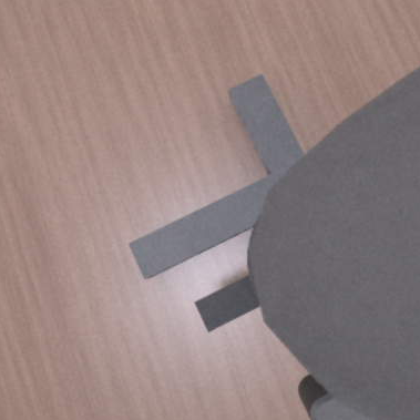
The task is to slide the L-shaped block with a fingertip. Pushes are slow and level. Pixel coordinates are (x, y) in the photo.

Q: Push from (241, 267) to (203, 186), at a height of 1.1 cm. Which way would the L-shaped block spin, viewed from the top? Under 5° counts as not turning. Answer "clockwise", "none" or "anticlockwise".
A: clockwise
